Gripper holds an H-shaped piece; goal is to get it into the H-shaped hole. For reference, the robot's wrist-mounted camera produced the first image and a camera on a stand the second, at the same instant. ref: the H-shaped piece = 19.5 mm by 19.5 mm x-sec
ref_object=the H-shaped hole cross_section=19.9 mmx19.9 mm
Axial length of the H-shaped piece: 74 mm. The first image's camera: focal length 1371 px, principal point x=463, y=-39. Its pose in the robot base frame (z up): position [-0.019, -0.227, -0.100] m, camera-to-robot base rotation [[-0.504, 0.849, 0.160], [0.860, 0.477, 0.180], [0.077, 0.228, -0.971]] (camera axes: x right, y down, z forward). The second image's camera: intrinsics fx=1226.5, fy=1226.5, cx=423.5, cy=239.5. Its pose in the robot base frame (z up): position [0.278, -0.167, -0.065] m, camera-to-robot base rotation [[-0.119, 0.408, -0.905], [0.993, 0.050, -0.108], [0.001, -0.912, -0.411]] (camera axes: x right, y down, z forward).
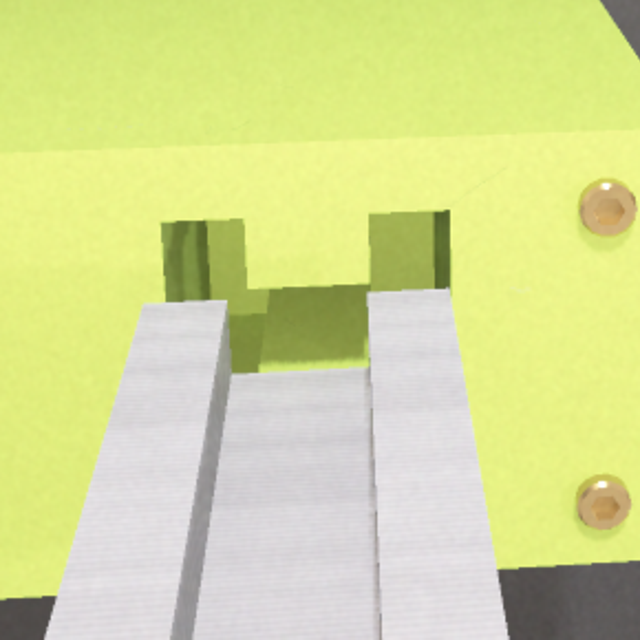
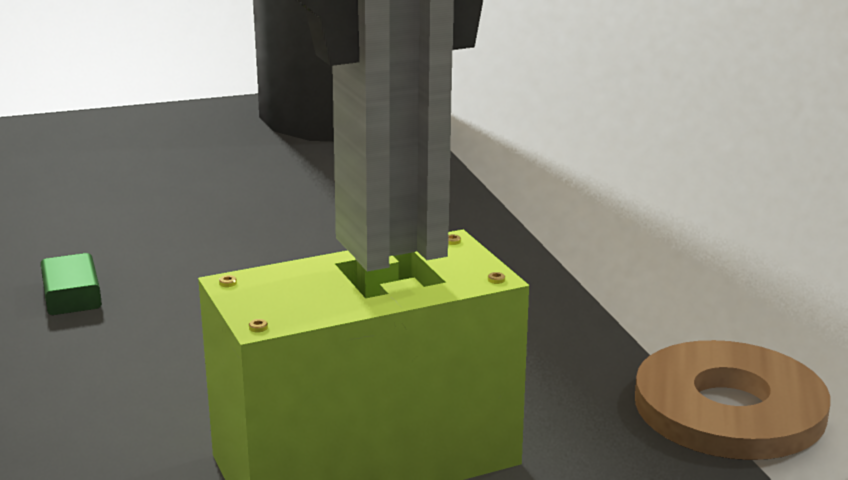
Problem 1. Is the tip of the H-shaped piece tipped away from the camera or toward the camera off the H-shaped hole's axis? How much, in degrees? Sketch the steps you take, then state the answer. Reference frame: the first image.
If it were straight, the H-shaped piece would be seen about 32° from end-on
It's seen about 32° from end-on
Its tail end leans 32 - 32 = 0°
So: 0°

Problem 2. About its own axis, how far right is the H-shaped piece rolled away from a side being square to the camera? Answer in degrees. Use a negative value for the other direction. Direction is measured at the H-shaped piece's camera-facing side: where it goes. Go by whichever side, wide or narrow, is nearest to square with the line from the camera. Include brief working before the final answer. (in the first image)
Across its tip, its midline runs from x=152, y=440 to x=451, y=423
Square to the camera, that would run from x=152, y=430 to x=450, y=433
So it's rolled about 4° left
So: -4

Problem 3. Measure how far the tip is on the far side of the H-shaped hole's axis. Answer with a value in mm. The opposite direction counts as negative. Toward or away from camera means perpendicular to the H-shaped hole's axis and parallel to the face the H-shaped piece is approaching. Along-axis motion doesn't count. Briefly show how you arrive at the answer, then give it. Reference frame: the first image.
The first image: tip at x=303, y=432, H-shaped hole at x=311, y=346
The second image: tip at x=391, y=247, H-shaped hole at x=389, y=272
Let g be the gap along the axis, d the offset away from the first image's camera, and s the offset to the right in the first image
s ≈ -0.2 mm
In the first image it looks 5.4 mm out along the axis: 0.48 g + 0.88 d = 5.4
In the second image it looks 5.8 mm out along the axis: 0.9 g - 0.42 d + 0.13 s = 5.8
Solving: g = 7.4 mm, d = 2.1 mm
So: +2.1

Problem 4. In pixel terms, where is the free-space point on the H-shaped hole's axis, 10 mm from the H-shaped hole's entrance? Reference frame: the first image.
x=306, y=425

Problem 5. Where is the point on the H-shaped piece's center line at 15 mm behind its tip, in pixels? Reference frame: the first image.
x=296, y=584

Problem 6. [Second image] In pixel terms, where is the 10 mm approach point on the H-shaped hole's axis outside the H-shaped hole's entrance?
x=389, y=233

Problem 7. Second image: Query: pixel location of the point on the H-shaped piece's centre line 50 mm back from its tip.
x=391, y=31

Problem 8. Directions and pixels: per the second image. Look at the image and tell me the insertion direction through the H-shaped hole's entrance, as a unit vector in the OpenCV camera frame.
[0.00, 0.91, 0.41]

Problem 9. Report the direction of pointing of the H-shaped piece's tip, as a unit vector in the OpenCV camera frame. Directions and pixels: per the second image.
[-0.01, 0.91, 0.41]

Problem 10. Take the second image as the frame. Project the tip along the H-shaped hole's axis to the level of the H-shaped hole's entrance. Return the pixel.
x=391, y=276

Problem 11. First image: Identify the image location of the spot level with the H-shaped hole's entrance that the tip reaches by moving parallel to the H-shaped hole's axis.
x=307, y=373

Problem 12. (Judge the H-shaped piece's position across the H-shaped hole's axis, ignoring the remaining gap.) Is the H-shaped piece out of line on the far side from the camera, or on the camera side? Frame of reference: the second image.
On the camera side, 2.0 mm.

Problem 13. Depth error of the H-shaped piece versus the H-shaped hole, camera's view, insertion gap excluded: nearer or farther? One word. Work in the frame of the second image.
nearer

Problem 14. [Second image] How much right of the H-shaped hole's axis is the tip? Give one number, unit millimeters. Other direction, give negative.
+0.4

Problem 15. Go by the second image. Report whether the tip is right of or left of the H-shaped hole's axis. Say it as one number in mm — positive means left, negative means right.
-0.4
